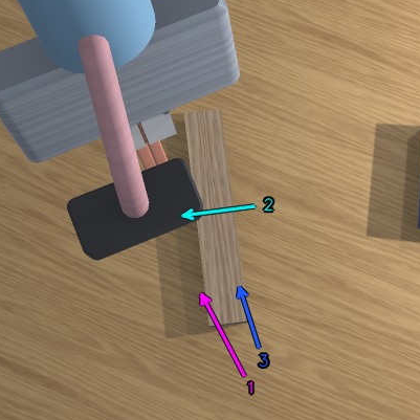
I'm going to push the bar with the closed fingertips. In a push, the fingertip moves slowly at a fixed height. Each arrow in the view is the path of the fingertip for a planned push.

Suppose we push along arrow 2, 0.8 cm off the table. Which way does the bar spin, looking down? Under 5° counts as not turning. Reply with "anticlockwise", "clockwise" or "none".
anticlockwise
